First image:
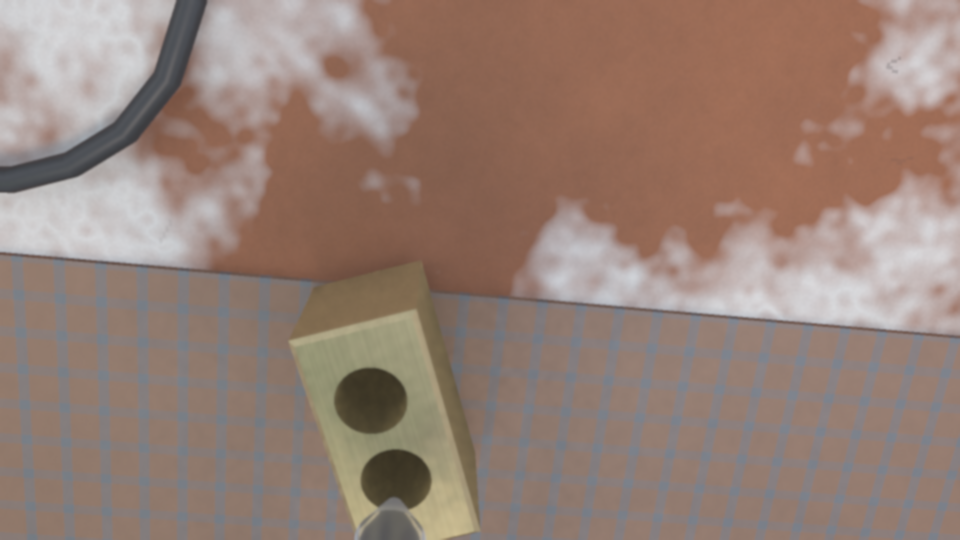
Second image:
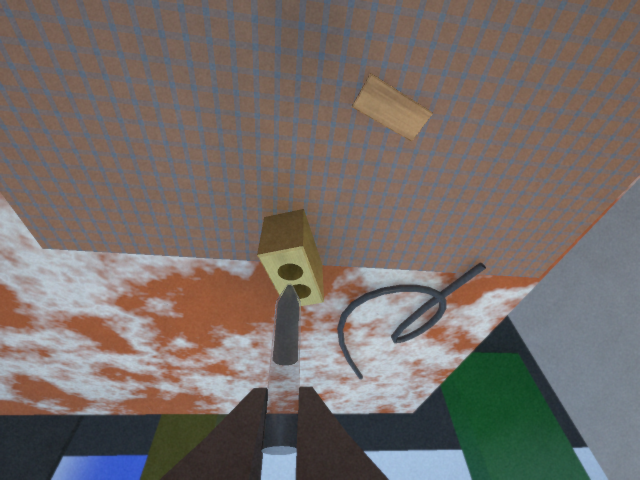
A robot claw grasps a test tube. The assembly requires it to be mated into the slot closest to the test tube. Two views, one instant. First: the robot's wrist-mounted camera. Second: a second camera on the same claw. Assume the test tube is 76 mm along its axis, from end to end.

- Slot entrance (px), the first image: (396, 480)
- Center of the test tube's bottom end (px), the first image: (394, 504)
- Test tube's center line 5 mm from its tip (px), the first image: (392, 519)
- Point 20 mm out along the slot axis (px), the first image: (390, 536)
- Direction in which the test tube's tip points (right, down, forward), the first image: [-0.04, -0.29, 0.95]
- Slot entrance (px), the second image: (290, 272)
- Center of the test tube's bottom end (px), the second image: (289, 285)
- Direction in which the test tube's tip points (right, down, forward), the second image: [-0.04, -0.67, 0.74]
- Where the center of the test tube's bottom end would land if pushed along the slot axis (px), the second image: (290, 272)
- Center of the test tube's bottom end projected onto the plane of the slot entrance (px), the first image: (396, 479)
